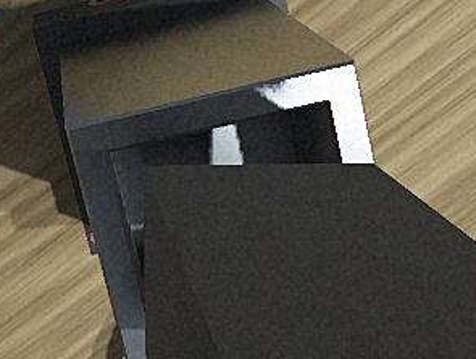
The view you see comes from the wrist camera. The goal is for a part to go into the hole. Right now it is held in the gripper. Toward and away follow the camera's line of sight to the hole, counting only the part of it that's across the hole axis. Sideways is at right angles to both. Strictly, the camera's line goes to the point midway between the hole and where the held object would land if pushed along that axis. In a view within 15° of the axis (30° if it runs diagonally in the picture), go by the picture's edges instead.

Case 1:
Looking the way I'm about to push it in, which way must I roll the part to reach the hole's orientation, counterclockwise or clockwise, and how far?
Counterclockwise, 13.0°.
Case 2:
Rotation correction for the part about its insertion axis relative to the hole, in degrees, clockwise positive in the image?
-13.0
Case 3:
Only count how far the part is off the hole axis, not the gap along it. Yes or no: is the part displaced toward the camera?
No
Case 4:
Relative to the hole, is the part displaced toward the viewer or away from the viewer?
Away from the viewer
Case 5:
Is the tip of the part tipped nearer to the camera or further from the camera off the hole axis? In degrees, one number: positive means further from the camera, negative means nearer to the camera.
3.7
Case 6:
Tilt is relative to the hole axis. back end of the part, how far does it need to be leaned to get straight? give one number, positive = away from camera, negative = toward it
+3.7°
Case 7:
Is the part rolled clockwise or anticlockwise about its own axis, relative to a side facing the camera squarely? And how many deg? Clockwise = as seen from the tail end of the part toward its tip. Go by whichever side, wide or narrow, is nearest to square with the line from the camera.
clockwise, 29.5 degrees
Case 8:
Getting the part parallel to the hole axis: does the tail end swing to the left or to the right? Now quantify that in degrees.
left, 2.3 degrees
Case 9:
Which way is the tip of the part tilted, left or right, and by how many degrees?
Left, 2.3 degrees
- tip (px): (257, 274)
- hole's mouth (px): (239, 229)
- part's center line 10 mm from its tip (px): (283, 317)
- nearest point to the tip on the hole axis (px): (254, 258)
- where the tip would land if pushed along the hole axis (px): (242, 244)
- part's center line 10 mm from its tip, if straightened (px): (282, 324)
